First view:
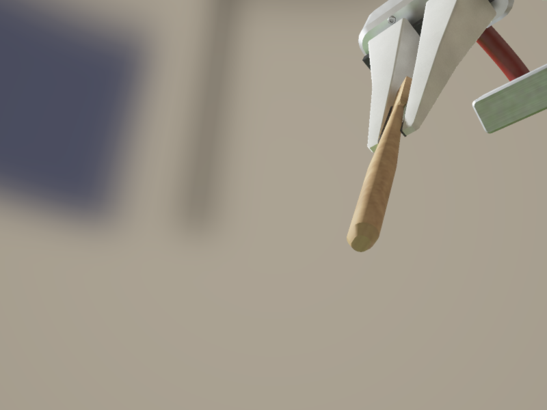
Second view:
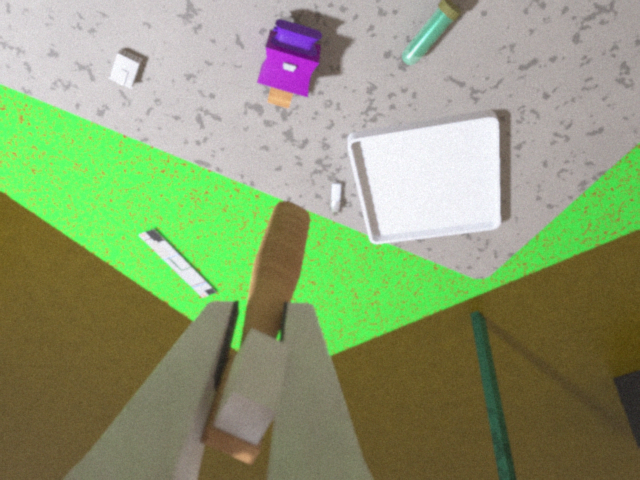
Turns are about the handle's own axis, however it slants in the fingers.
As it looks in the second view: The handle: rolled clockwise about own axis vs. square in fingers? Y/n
yes

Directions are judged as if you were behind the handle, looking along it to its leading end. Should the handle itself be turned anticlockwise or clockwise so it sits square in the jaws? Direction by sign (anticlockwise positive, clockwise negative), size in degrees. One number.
26
